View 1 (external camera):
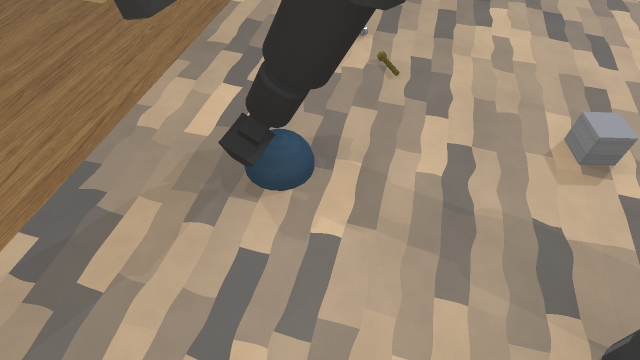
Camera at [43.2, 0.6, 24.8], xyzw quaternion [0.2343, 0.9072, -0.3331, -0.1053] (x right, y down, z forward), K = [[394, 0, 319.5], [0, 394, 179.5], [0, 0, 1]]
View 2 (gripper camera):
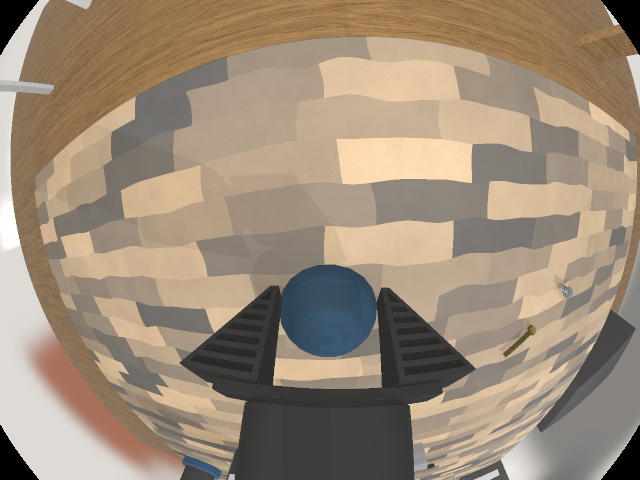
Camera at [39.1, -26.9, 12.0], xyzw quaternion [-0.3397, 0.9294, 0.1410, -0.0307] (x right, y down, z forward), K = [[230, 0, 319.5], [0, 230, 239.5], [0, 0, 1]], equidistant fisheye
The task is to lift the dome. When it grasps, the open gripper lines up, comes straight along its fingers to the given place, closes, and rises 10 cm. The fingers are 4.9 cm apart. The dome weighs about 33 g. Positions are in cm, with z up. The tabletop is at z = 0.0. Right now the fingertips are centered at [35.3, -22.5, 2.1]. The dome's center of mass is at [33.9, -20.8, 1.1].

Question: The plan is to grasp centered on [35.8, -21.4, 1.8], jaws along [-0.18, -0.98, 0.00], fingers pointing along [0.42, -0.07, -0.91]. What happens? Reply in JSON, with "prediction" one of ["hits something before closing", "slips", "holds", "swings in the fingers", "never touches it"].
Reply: {"prediction": "slips"}
